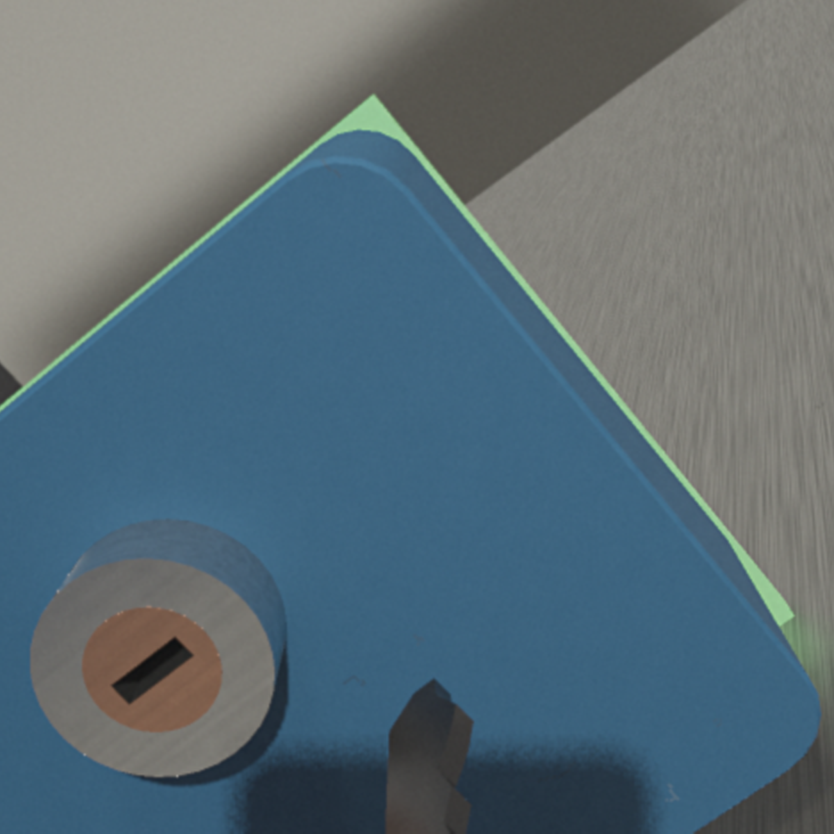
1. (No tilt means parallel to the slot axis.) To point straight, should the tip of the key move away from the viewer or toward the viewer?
away
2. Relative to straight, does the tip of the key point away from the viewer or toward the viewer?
toward
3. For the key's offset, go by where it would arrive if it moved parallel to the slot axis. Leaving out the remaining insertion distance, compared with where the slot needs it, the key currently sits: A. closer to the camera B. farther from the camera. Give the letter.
A
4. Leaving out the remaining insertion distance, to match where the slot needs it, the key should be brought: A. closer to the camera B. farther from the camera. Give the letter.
B
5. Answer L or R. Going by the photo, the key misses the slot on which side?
R
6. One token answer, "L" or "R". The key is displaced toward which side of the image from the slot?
R
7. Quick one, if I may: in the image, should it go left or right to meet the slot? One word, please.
left
